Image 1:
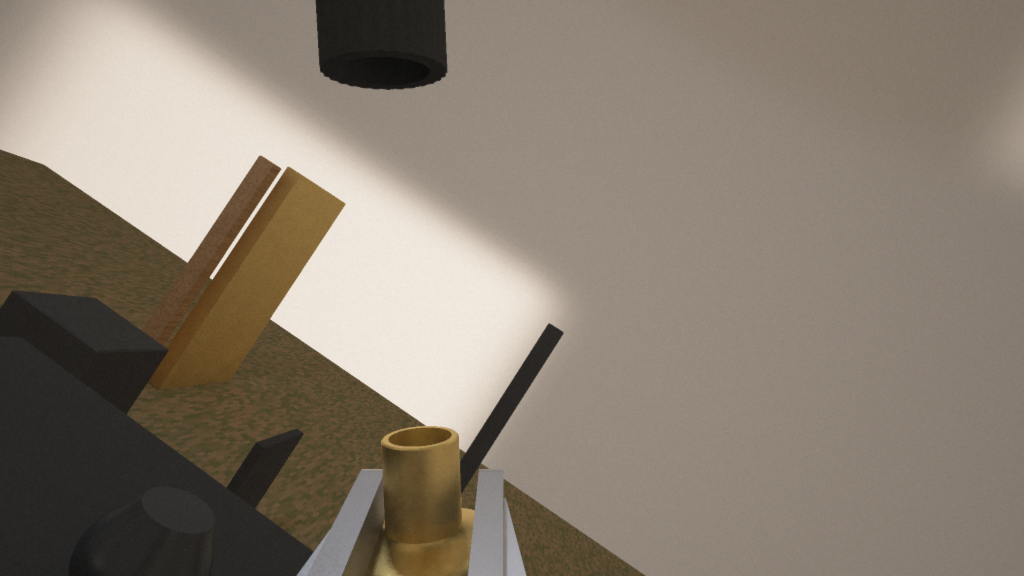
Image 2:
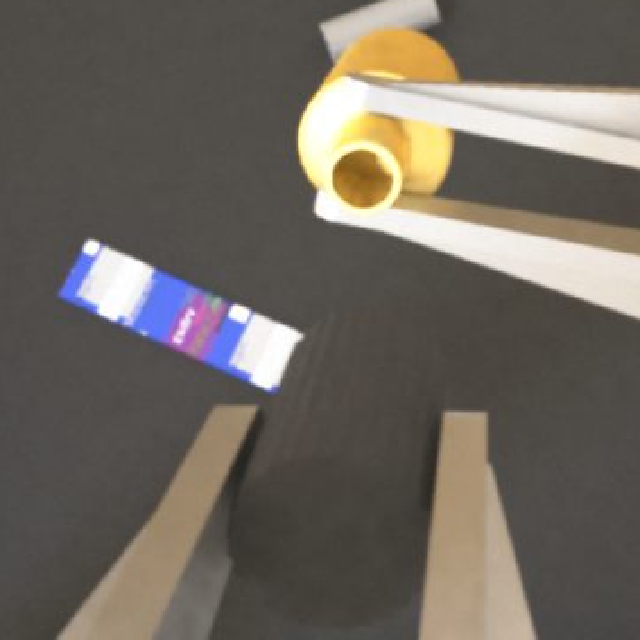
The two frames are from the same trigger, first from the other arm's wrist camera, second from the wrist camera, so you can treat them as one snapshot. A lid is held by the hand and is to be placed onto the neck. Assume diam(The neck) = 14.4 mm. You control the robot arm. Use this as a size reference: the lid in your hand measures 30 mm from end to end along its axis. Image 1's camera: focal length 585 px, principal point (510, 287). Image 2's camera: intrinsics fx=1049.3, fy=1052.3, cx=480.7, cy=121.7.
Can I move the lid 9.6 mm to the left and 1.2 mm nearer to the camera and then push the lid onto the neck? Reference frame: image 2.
Yes. It's already straight, so go ahead.
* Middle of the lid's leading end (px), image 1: (384, 72)
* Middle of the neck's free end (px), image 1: (420, 436)
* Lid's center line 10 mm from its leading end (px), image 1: (381, 10)
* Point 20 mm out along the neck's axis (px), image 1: (415, 330)
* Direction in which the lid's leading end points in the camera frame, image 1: [0.04, 1.00, 0.06]
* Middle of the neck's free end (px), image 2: (362, 179)
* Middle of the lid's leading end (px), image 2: (367, 381)
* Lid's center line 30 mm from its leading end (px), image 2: (331, 543)
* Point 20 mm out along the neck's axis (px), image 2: (346, 220)
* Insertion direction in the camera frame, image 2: [0.02, -0.28, 0.96]
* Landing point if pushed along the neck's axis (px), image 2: (410, 199)
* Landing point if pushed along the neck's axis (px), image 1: (402, 453)
